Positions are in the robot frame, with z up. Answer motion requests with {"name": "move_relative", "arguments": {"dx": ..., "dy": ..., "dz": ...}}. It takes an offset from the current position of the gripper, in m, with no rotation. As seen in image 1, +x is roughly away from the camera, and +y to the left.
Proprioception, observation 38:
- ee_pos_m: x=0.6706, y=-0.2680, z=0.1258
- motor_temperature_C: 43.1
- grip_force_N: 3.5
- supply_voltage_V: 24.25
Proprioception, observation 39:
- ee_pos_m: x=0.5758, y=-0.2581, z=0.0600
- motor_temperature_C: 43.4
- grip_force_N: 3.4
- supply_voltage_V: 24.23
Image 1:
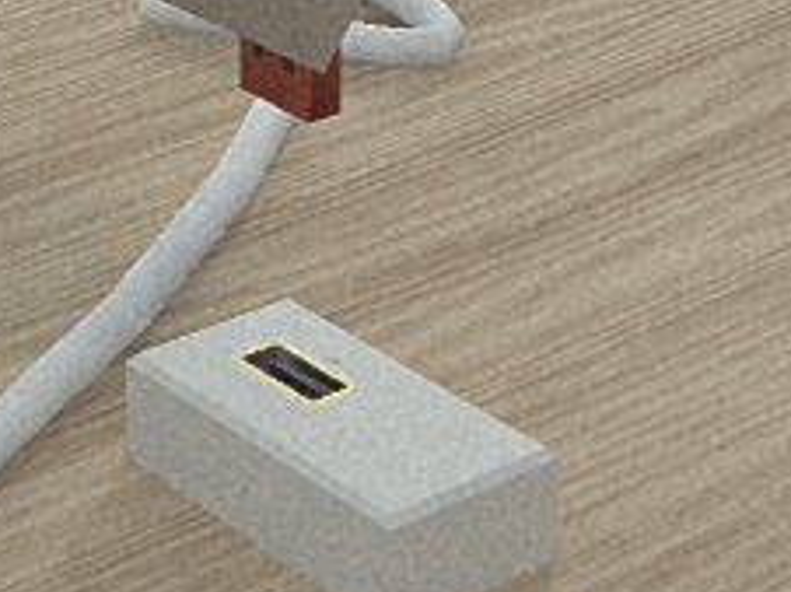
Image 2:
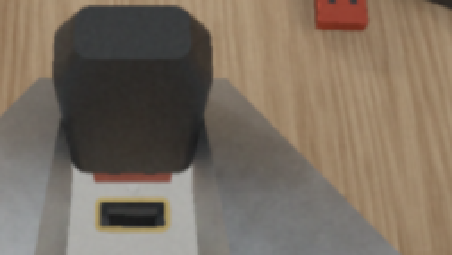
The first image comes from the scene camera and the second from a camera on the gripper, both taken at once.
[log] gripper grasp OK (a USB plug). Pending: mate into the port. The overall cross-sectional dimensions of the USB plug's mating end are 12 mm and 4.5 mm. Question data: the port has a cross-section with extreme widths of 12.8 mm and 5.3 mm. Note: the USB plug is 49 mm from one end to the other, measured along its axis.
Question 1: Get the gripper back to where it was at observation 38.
{"name": "move_relative", "arguments": {"dx": 0.0948, "dy": -0.0099, "dz": 0.0658}}
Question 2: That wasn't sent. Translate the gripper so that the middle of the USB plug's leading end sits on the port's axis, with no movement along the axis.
{"name": "move_relative", "arguments": {"dx": 0.0000, "dy": 0.0000, "dz": 0.0000}}
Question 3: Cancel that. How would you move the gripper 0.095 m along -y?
{"name": "move_relative", "arguments": {"dx": 0.0000, "dy": -0.0950, "dz": 0.0000}}
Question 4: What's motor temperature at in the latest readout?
43.4 C
